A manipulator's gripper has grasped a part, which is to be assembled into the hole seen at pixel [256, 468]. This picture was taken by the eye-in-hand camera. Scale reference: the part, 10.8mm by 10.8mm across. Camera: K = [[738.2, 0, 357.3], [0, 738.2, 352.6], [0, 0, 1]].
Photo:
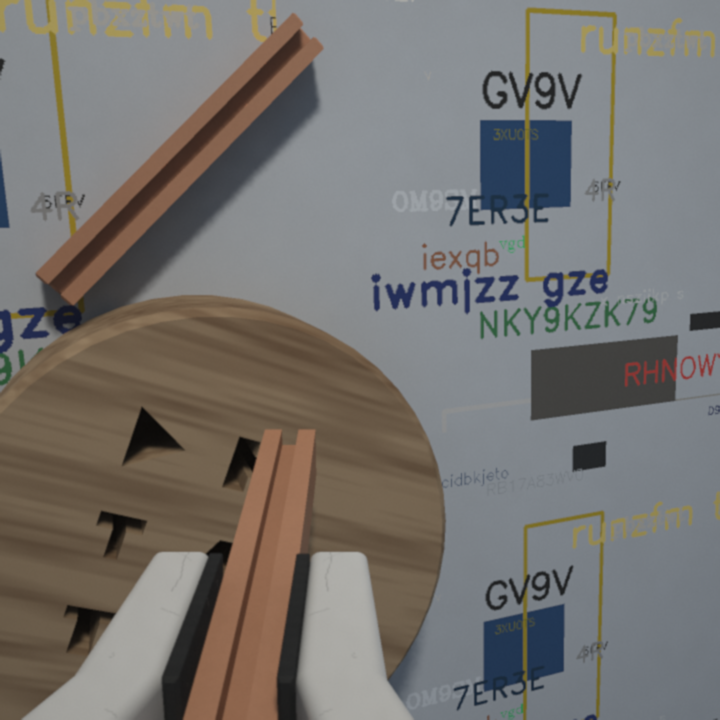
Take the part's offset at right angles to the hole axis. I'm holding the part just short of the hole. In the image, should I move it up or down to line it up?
down
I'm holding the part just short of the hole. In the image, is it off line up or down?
up
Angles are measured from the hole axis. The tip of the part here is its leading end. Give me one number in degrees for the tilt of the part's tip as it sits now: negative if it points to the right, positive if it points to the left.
-18°
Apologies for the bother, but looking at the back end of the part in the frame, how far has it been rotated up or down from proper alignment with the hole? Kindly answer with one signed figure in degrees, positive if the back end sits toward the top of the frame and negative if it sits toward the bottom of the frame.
-9°
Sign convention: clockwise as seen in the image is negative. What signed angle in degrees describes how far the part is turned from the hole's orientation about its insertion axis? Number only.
22
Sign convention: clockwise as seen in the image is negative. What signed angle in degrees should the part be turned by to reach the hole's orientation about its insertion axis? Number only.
-22
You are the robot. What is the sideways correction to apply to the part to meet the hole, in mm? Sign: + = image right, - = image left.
-6.0 mm
